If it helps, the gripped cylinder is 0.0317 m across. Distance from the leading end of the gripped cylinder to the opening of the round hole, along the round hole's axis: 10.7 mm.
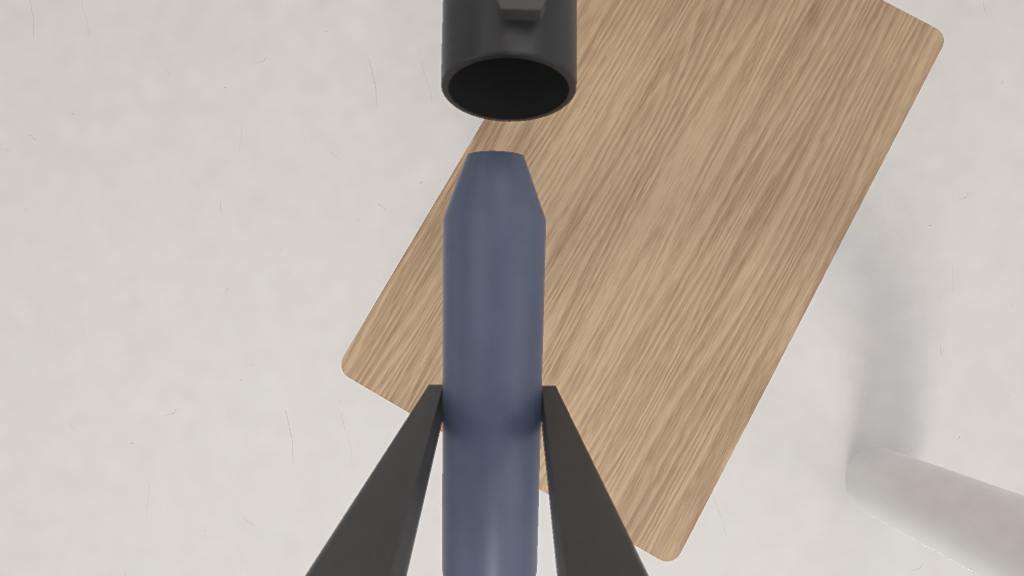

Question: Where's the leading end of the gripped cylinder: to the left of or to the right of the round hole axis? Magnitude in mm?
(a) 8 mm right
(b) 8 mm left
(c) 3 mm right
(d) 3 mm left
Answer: d

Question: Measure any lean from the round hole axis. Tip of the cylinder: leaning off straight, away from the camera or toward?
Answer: Toward

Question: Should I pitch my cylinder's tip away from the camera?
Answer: Yes.

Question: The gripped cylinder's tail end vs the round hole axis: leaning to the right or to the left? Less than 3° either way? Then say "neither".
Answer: neither

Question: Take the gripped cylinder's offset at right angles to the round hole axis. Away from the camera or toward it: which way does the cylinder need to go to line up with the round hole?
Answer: toward

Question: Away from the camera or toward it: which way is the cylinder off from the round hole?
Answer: away

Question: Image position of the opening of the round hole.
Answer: (508, 92)

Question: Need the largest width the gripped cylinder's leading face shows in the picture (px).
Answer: 57 px

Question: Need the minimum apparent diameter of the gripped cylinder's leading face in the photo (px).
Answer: 11 px

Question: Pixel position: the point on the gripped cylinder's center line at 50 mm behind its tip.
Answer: (493, 318)

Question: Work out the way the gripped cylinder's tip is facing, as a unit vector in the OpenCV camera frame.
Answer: [0.02, -0.99, -0.11]

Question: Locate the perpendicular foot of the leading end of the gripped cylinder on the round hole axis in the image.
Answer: (508, 131)

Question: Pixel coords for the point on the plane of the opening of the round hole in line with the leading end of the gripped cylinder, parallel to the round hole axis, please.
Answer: (496, 122)

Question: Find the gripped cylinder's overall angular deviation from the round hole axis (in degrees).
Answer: 10°
